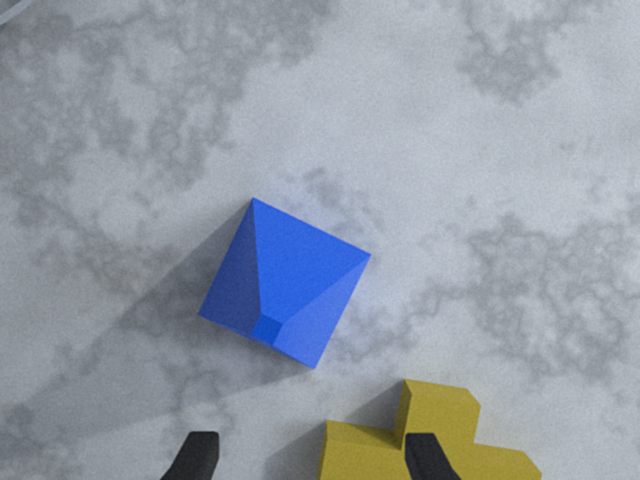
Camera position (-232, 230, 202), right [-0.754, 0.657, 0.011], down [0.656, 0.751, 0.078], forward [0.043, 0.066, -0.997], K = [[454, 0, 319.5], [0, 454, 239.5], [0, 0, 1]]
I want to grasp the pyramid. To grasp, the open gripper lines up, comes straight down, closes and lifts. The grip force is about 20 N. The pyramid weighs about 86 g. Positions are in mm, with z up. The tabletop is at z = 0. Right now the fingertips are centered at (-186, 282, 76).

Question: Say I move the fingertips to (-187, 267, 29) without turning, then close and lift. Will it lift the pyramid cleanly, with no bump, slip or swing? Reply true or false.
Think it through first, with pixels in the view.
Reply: Open fingertips: (223, 351) and (360, 352)
Their height above the table: 29 mm
Way in: clear.
The fingers overlap it by 14 mm from their tips.
They meet a corner or a slope.
That's too steep for friction to hold.
Answer: false

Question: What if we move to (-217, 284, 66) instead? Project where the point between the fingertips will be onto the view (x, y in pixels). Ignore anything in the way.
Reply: (394, 369)

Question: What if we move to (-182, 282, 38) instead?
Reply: (305, 398)

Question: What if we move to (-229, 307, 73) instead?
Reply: (478, 408)
